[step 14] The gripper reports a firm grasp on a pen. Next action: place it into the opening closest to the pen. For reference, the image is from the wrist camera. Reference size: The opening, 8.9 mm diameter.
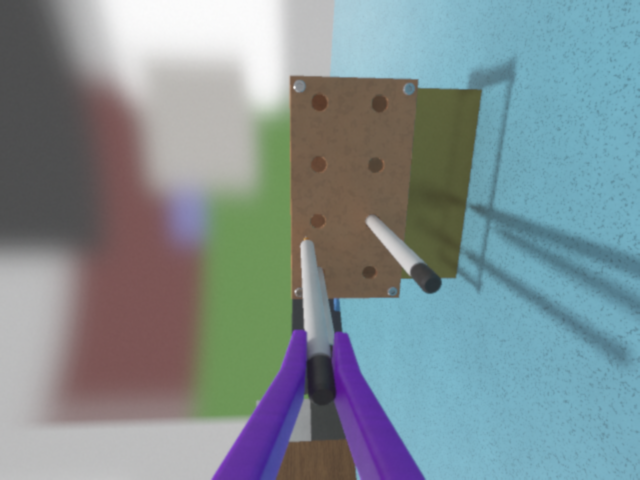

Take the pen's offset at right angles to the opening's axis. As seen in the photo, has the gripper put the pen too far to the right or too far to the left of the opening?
It has put it too far to the left.
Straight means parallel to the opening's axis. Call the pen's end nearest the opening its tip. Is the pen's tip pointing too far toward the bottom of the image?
No
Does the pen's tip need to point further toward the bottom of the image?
Yes
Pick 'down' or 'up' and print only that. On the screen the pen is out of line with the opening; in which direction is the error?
down
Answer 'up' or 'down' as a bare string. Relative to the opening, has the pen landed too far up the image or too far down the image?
down
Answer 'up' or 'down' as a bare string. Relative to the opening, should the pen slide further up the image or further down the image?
up
